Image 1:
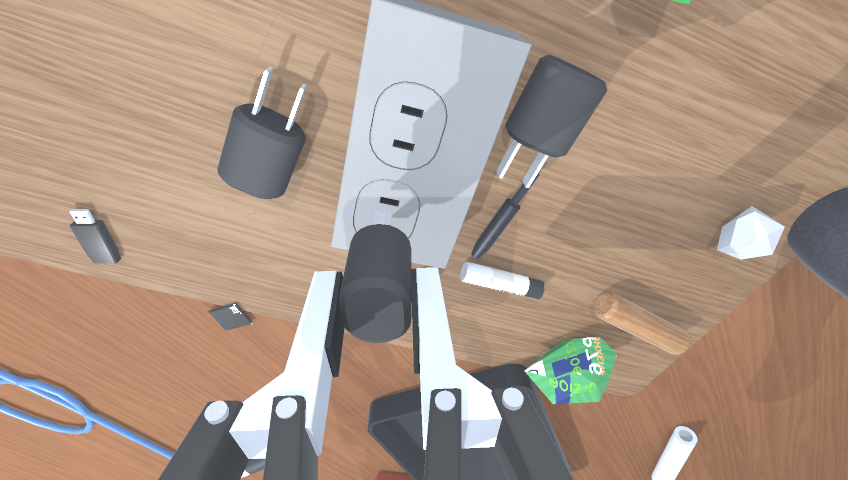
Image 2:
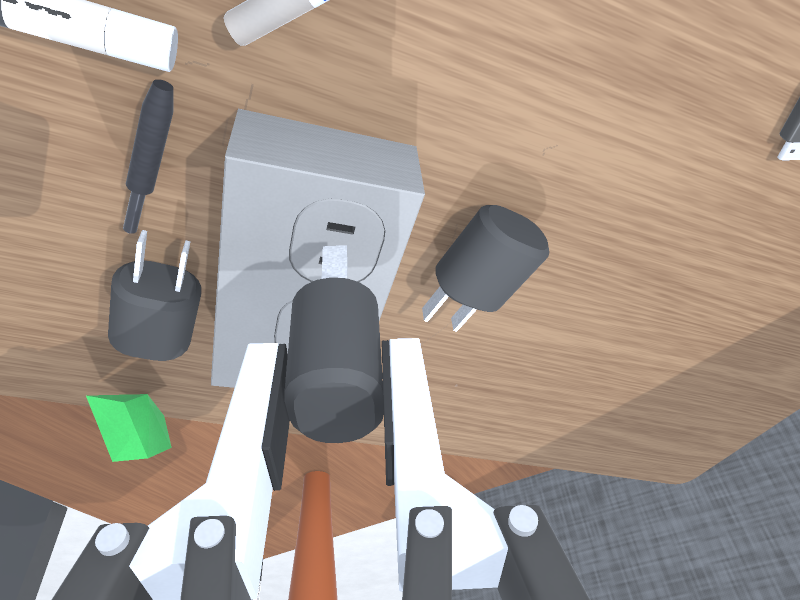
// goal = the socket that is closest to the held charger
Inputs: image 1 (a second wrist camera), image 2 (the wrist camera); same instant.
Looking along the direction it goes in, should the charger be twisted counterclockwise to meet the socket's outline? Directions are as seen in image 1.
No.
